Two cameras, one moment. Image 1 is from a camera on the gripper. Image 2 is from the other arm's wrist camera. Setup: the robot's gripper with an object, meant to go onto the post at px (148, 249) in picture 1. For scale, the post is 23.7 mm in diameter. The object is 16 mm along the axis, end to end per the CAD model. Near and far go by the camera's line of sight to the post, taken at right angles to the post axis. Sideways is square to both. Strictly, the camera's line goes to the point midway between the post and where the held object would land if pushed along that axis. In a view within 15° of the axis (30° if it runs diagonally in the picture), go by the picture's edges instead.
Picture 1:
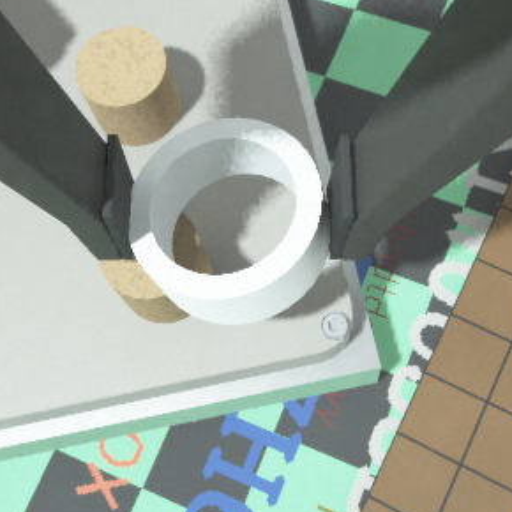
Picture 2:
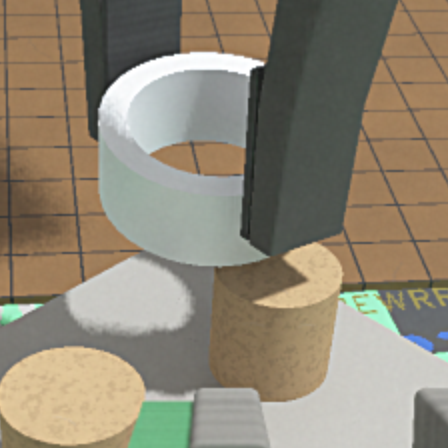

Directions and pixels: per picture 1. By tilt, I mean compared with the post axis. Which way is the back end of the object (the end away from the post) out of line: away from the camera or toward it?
Away from the camera

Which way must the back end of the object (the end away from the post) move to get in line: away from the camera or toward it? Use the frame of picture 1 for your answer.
Toward it

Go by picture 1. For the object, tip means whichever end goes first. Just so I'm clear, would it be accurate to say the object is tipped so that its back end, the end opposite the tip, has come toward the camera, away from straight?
No

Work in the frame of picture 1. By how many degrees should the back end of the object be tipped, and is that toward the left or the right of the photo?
5°, toward the right.

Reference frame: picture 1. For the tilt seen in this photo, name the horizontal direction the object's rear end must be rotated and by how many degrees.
Right, 5°

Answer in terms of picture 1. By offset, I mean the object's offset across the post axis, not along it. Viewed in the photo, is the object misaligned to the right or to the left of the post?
Right

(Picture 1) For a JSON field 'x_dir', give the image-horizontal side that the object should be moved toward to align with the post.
left

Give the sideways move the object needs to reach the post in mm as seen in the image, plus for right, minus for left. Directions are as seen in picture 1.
-20.1 mm
